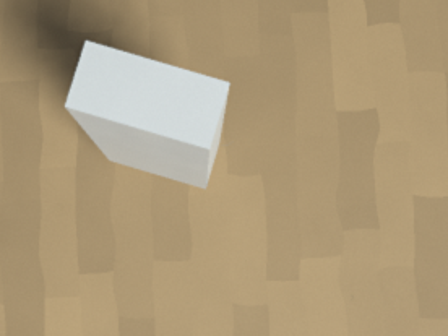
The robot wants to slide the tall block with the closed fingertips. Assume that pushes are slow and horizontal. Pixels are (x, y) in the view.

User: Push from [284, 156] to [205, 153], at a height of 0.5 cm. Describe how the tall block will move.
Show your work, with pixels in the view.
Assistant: In the view, it goes mostly left.
The center of mass is at [157, 129]. Projected to the push's height, it's at [163, 150].
The push's line passes through the center of mass.
Pushing left, through the center of mass, slides it with almost no turn.
Answer: It slides along with almost no turn.
